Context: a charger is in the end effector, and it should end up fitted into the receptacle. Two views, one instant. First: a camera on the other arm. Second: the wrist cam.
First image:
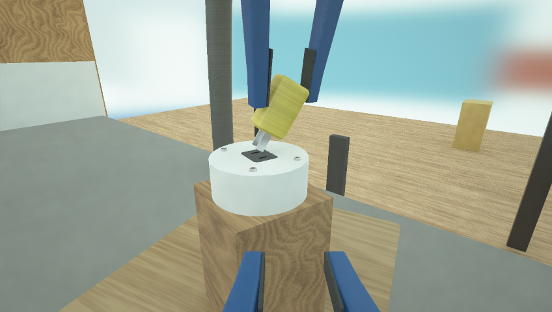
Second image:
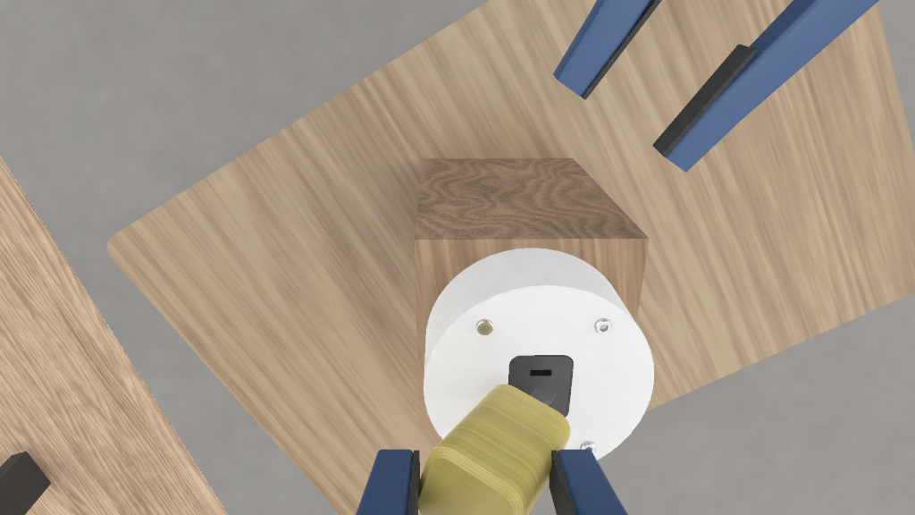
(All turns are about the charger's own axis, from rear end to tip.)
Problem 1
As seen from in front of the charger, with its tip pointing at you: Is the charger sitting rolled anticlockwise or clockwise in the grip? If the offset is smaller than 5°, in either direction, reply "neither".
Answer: Anticlockwise
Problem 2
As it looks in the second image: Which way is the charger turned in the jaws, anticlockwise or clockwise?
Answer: Clockwise
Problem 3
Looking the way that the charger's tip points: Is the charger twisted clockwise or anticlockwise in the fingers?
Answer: Clockwise
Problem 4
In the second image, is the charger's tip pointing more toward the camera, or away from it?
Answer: Away
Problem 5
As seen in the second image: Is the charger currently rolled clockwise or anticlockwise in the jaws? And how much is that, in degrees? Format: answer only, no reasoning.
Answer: 18° clockwise
